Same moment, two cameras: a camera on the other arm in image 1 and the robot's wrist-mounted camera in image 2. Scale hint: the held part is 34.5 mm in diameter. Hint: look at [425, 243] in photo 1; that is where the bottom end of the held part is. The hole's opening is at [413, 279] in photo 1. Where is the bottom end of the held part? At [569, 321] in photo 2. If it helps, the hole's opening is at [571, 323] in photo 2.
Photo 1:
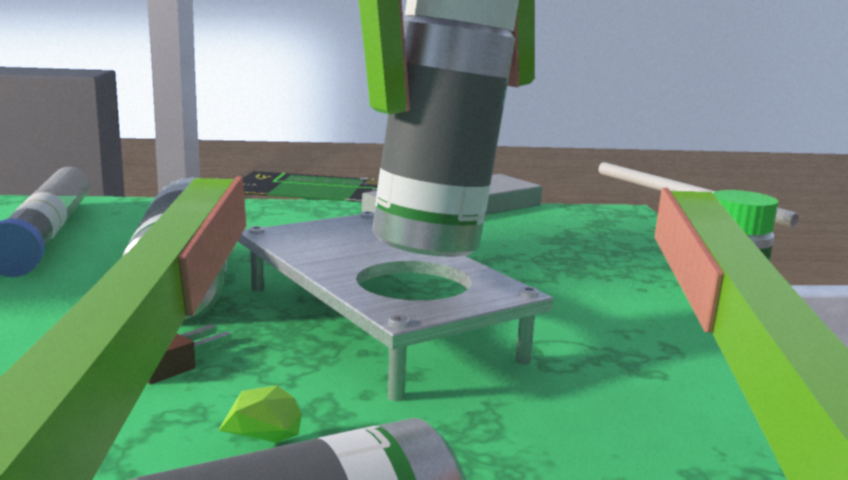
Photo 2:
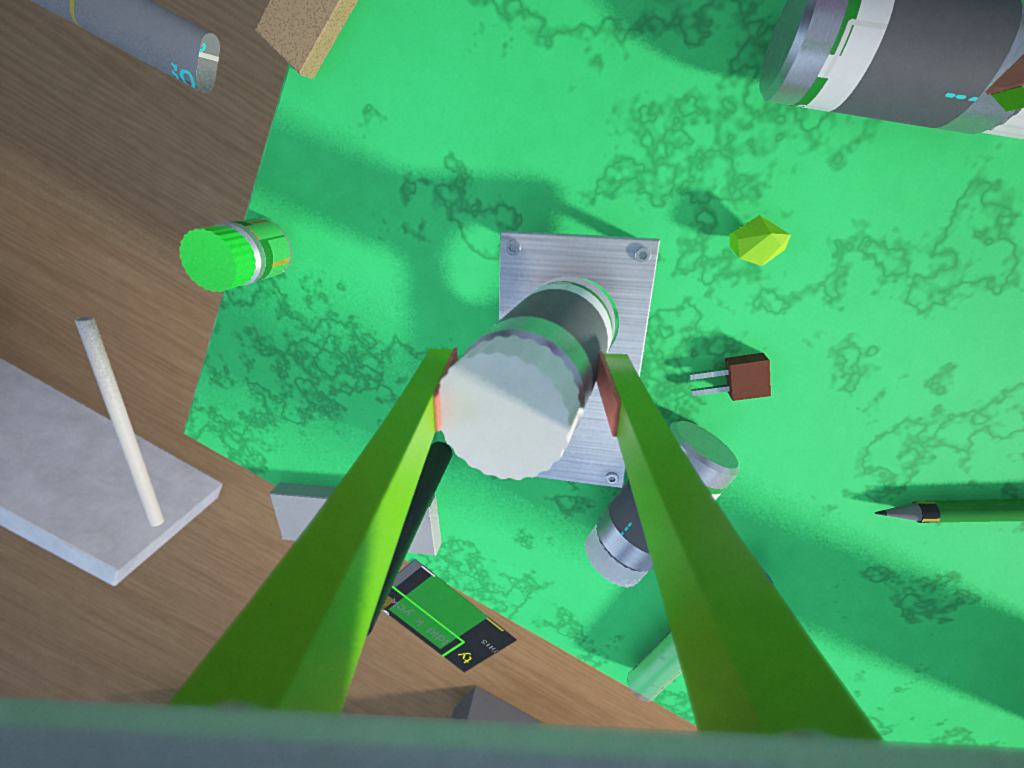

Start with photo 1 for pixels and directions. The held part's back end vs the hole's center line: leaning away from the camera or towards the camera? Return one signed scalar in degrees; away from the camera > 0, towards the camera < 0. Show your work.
If it were straight, the held part would be seen about 73° from end-on
It's seen about 77° from end-on
Its back end leans 77 - 73 = 4° away from the camera, so its leading end points towards the camera
Final answer: 4
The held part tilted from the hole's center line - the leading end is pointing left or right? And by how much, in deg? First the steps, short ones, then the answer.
Leading end at [425, 243]
50 mm back along its center line: [449, 84]
If it were straight, that would be at [432, 84]
The difference has a component of 17.9 px right
At about 3.32 px/mm, that's 17.9 / 3.32 = 5.4 mm
Its back end leans asin(5.4 / 50) = 6° that way, so its leading end points left
Final answer: 6 degrees left
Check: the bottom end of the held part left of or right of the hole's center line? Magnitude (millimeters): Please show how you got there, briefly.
Leading end at [425, 243], hole at [413, 279]
Gap along the axis ≈ 13.7 mm
Pushed straight in, it lands at [423, 283]
Its miss has a component of 9.8 px right
Scale that way ≈ 3.08 px/mm
Offset = 9.8 / 3.08 = 3.2 mm
Final answer: 3.2 mm right
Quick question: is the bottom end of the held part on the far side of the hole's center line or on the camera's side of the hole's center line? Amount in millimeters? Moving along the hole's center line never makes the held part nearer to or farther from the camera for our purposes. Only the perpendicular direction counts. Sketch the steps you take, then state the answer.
Photo 1: leading end at [425, 243], hole at [413, 279]
Photo 2: leading end at [569, 321], hole at [571, 323]
Let g be the gap along the axis, d the offset away from photo 1's camera, and s the offset to the right in photo 1
s ≈ 3.2 mm
In photo 1 it looks 11.6 mm out along the axis: 0.94 g + 0.34 d = 11.6
In photo 2 it looks -0.6 mm out along the axis: 0.3 g + 0.84 d - 0.45 s = -0.6
Solving: g = 13.8 mm, d = -3.9 mm
Final answer: 3.9 mm to the camera's side
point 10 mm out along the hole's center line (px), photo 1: [414, 250]
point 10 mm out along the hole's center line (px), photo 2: [569, 331]
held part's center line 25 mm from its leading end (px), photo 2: [554, 342]
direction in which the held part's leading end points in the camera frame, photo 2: [0.30, -0.39, 0.87]
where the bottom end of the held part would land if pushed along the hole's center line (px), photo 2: [571, 311]
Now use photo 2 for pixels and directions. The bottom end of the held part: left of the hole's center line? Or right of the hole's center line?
left
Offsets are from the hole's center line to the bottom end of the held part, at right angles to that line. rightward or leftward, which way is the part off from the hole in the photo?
leftward
